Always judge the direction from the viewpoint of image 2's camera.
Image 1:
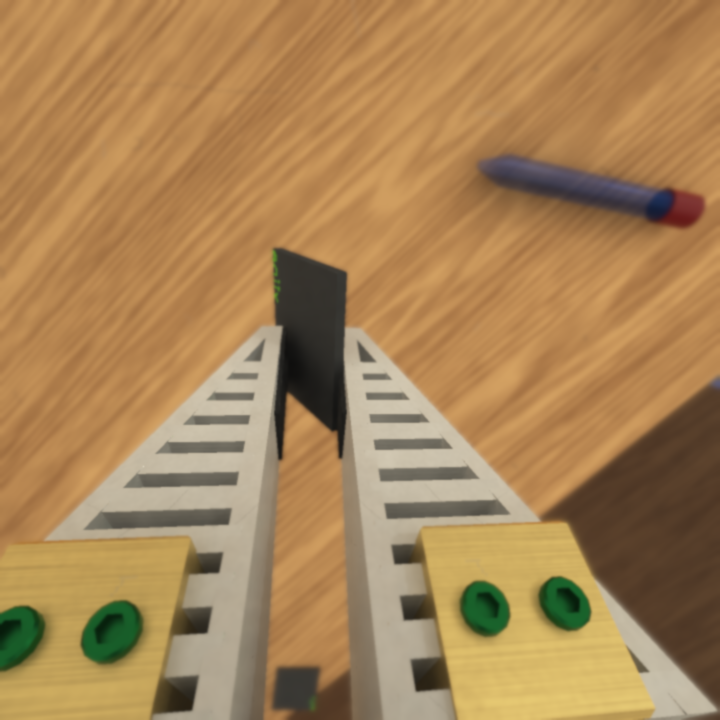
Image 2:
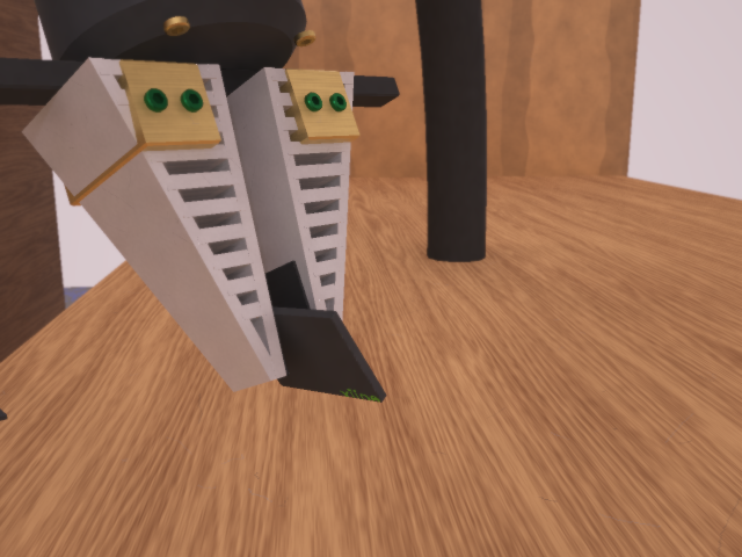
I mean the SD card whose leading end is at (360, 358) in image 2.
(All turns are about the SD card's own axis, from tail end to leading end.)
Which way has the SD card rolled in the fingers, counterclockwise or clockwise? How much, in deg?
Counterclockwise, 31°

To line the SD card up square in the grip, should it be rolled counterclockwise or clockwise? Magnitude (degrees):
Clockwise, 31°

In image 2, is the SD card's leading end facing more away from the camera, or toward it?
Toward
